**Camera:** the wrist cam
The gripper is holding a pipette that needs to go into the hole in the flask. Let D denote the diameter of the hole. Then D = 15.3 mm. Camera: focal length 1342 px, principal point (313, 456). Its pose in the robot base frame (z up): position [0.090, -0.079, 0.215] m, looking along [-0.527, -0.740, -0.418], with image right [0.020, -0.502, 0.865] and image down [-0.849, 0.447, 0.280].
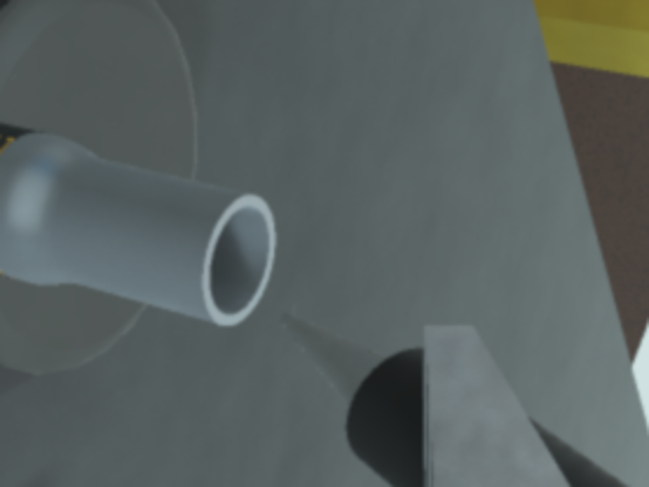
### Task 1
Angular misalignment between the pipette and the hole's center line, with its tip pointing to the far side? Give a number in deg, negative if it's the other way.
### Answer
+25
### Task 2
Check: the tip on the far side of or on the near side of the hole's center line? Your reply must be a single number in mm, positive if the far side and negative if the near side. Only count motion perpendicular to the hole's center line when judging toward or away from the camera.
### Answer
-9
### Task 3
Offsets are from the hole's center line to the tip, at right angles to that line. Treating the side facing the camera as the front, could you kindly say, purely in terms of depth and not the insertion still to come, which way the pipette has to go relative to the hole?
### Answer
Toward the back
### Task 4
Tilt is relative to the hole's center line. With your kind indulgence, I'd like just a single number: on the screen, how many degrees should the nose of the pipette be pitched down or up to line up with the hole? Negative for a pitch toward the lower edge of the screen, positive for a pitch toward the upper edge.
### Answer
-14°
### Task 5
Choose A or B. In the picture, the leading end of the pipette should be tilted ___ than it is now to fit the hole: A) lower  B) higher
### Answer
A
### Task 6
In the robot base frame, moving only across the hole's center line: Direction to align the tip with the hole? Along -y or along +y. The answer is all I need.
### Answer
-y
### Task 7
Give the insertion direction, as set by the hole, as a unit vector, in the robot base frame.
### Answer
[0.00, 0.00, -1.00]
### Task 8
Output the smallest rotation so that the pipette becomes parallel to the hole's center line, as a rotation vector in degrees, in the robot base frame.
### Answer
[28, 1, 0]
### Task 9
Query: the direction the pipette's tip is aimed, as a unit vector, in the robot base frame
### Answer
[0.02, -0.47, -0.88]
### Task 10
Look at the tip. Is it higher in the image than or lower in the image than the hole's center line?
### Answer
lower
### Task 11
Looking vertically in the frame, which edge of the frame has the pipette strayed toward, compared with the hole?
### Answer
The bottom edge
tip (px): (285, 318)
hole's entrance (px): (240, 261)
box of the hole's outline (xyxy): [209, 206, 269, 315]
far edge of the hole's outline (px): (265, 268)
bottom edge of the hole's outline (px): (226, 314)
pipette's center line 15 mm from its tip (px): (350, 368)
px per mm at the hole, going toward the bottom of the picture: 7.3
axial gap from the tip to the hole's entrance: 14 mm
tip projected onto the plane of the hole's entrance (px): (195, 294)
